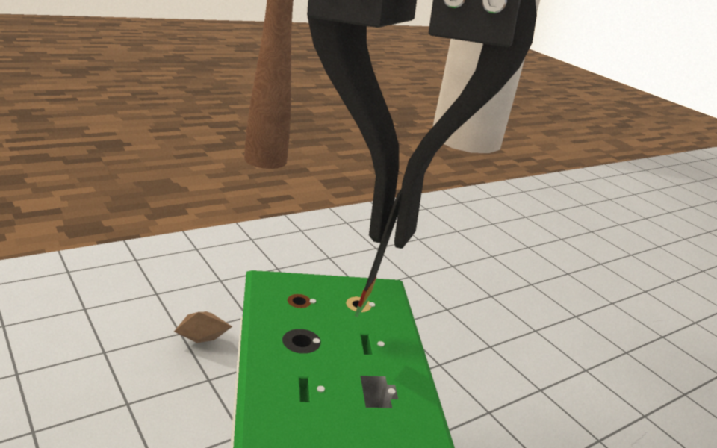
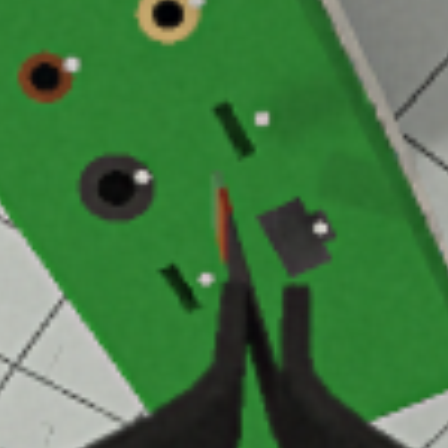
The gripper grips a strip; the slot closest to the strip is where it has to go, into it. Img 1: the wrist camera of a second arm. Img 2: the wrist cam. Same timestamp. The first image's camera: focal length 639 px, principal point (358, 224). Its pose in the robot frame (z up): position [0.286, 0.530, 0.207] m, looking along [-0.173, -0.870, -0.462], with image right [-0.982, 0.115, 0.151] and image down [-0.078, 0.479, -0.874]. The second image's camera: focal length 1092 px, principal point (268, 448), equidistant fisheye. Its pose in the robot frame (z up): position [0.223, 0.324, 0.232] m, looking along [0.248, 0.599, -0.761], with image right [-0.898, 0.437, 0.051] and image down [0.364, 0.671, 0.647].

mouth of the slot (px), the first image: (366, 343)
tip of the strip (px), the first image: (361, 308)
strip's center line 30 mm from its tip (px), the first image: (389, 226)
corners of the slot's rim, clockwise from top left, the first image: (360, 334), (368, 334), (372, 354), (364, 353)
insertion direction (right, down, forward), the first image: [-0.15, 0.87, 0.46]
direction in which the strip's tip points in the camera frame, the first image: [-0.24, 0.78, 0.58]
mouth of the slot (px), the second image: (234, 131)
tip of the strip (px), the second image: (216, 195)
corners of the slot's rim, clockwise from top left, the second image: (212, 109), (228, 101), (256, 153), (241, 160)
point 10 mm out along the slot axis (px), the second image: (236, 160)
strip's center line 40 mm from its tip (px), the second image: (274, 401)
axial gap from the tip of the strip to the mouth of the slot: 13.8 mm
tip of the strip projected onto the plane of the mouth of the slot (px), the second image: (215, 152)
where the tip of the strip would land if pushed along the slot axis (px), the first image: (354, 346)

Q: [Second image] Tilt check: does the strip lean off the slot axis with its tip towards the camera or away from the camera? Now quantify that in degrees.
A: towards, 6°

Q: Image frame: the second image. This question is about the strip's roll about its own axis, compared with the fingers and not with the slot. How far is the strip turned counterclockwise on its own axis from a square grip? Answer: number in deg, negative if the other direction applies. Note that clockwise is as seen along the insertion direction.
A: -1

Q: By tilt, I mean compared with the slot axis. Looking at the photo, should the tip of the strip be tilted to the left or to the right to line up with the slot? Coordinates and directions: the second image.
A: To the right.

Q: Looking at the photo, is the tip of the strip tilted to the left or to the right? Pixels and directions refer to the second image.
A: To the left.

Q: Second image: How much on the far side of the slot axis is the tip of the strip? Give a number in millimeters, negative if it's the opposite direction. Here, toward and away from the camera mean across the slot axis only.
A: +3.2

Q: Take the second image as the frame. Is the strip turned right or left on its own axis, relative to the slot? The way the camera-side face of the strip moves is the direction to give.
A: right

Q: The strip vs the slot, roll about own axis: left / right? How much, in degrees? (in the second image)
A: right, 28°
